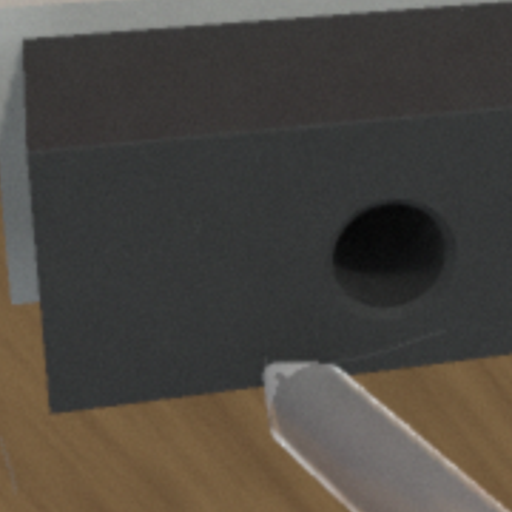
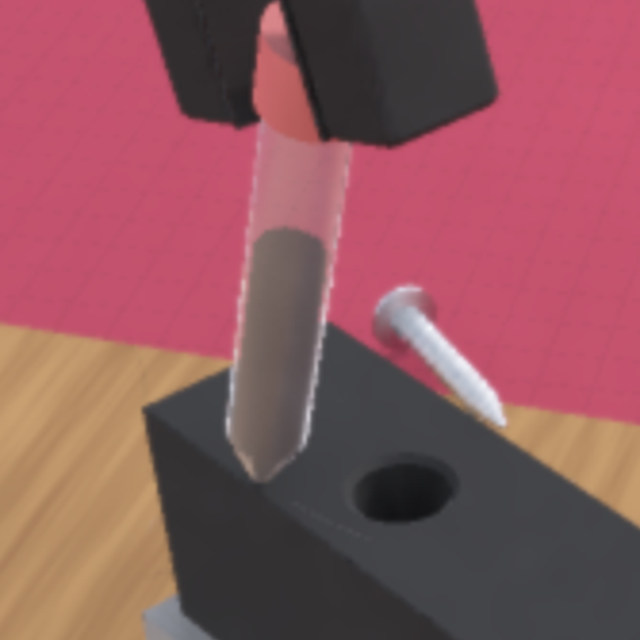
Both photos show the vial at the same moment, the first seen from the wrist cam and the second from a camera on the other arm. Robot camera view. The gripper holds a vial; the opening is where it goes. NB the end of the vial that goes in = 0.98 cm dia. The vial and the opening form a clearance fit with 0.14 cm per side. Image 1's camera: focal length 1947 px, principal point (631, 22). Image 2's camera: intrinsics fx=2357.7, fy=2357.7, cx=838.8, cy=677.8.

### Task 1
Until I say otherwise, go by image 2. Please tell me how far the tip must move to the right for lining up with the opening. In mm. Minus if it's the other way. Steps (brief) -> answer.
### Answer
Tip at (261, 475), opening at (401, 487)
Gap along the axis ≈ 0.5 mm
Pushed straight in, it lands at (261, 479)
Its miss has a component of 137.4 px to the left
Scale that way ≈ 8.09 px/mm
Offset = 137.4 / 8.09 = 17.0 mm
Answer: 17.0
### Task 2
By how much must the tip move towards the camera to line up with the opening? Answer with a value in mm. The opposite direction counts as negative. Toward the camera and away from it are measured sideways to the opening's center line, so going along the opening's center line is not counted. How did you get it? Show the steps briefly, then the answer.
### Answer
Image 2: tip at (261, 475), opening at (401, 487)
Image 1: tip at (273, 373), opening at (391, 260)
Let g be the gap along the axis, d the offset away from image 2's camera, and s the offset to the right in image 2
s ≈ -17.0 mm
In image 2 it looks 3.0 mm out along the axis: 0.8 g + 0.6 d + 0.02 s = 3.0
In image 1 it looks 6.0 mm out along the axis: 0.46 g - 0.7 d - 0.54 s = 6.0
Solving: g = 0.5 mm, d = 4.9 mm
Answer: 4.9
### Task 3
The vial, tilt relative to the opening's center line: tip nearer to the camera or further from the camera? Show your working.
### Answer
If it were straight, the vial would be seen about 54° from end-on
It's seen about 38° from end-on
Its rear end leans 54 - 38 = 16° nearer to the camera, so its tip points further from the camera
Answer: Further
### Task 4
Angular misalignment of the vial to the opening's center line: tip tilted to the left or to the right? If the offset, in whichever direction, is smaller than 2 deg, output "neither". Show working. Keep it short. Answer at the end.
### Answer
Tip at (261, 475)
50 mm back along its center line: (298, 193)
If it were straight, that would be at (204, 117)
The difference has a component of 84.2 px to the right
At about 9.27 px/mm, that's 84.2 / 9.27 = 9.1 mm
Its rear end leans asin(9.1 / 50) = 10° that way, so its tip points to the left
Answer: Left
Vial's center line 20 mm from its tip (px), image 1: (362, 452)
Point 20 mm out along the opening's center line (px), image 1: (428, 345)
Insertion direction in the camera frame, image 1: [-0.29, -0.31, 0.90]
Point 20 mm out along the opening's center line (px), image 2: (386, 354)
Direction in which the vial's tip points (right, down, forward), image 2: [-0.28, 0.55, 0.79]
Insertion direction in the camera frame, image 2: [-0.04, 0.74, 0.67]
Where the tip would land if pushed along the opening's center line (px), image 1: (272, 370)
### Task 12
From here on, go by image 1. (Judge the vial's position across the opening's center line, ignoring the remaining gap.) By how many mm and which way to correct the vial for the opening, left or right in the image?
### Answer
15.9 mm right
